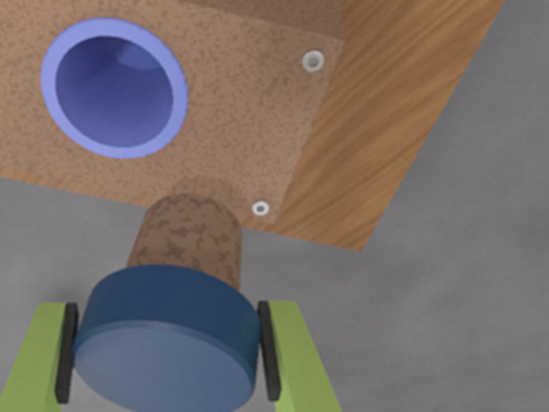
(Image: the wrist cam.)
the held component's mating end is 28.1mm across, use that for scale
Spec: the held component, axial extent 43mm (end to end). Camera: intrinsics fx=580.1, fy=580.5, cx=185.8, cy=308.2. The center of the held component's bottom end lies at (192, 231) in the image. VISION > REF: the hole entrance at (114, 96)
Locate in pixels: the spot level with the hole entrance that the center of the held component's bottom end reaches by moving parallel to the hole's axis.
(198, 191)
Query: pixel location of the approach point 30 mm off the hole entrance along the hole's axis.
(87, 170)
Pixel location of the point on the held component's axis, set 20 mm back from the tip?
(179, 292)
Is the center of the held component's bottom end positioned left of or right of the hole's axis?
right
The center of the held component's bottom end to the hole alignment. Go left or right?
left
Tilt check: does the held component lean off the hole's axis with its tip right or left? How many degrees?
2.0° right
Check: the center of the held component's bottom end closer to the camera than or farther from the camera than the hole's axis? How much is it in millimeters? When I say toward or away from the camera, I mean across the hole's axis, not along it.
21.3 mm farther
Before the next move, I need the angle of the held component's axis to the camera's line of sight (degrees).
46.5
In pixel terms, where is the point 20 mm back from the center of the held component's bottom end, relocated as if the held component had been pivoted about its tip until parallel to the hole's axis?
(184, 288)
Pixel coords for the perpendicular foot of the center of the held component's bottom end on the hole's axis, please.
(100, 134)
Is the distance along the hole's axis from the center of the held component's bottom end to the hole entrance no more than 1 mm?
no
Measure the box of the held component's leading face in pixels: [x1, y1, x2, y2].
[143, 193, 242, 264]
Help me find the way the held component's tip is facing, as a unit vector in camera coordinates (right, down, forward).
[0.15, -0.79, 0.59]
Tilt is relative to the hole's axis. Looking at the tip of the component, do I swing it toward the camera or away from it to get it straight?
Away
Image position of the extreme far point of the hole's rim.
(106, 145)
